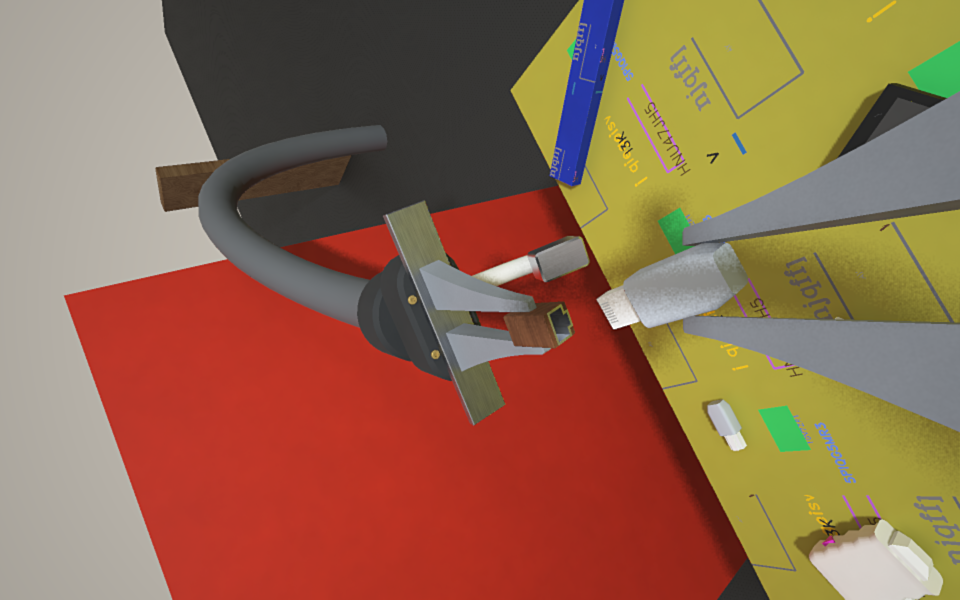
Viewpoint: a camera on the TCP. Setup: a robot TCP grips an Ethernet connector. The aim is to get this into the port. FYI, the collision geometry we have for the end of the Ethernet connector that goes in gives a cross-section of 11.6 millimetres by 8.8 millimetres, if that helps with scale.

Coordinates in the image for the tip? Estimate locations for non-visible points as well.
(610, 310)

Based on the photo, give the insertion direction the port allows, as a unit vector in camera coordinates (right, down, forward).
[-0.60, 0.04, 0.80]

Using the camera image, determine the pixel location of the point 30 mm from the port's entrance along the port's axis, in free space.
(625, 324)

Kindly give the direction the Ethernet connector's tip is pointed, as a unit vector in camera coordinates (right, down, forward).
[-0.49, 0.27, 0.83]

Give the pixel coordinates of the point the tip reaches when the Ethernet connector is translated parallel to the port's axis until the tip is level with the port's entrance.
(553, 312)

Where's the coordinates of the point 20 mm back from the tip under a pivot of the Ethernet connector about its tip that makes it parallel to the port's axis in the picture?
(663, 308)

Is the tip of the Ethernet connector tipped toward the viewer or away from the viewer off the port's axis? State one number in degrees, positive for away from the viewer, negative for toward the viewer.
6

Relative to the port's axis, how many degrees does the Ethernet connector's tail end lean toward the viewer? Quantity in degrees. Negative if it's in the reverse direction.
6

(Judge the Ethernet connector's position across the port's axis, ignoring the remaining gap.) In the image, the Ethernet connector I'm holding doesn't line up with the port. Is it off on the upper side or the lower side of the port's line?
upper

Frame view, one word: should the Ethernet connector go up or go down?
down

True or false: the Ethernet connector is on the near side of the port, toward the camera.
True

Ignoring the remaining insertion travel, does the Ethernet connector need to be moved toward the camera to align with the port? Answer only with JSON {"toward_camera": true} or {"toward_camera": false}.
{"toward_camera": false}

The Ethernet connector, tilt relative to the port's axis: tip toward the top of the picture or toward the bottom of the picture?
Down

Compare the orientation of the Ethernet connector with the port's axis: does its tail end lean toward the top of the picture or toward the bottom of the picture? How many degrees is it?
13° up
